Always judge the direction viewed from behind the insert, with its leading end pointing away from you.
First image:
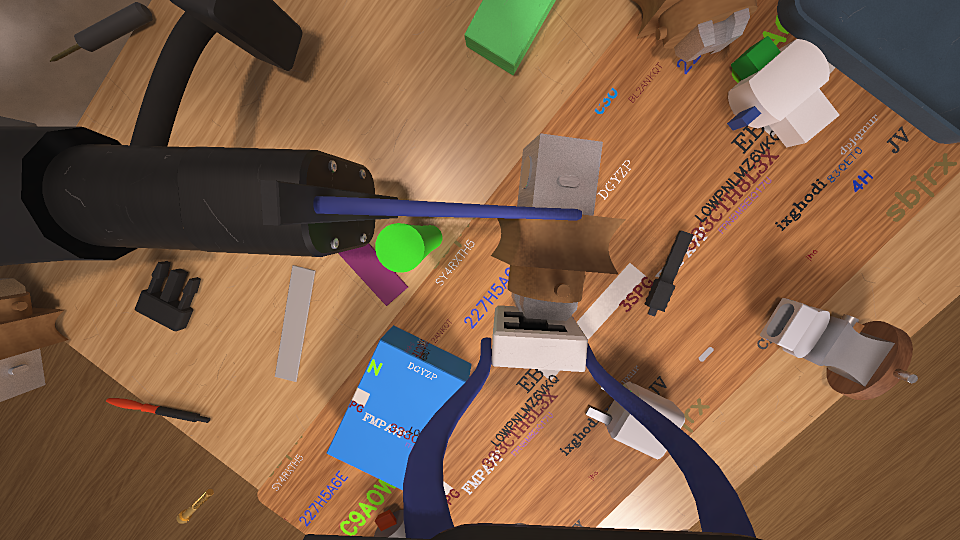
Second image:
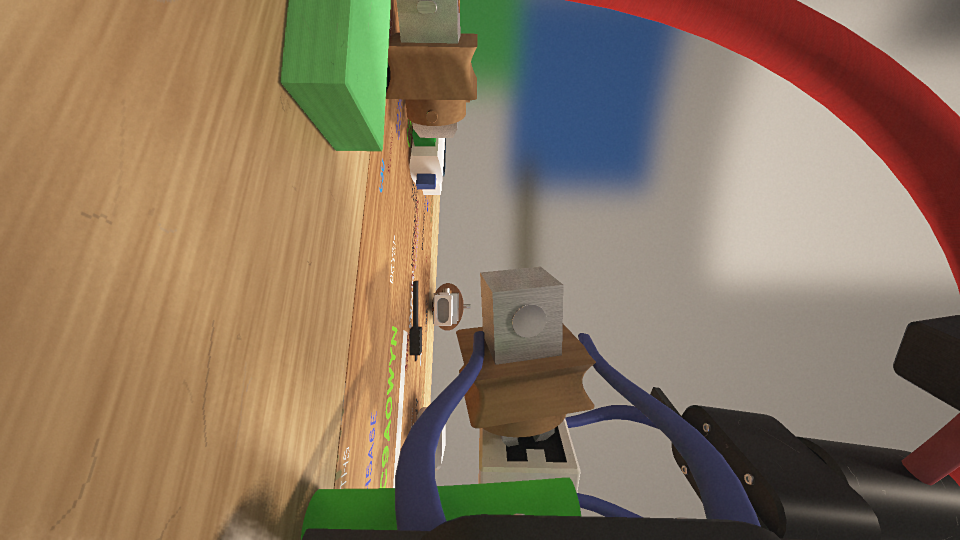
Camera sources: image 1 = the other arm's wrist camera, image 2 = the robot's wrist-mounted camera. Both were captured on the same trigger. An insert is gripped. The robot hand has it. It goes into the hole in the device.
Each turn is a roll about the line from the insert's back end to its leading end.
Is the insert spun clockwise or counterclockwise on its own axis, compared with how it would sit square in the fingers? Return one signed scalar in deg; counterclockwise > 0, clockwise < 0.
11
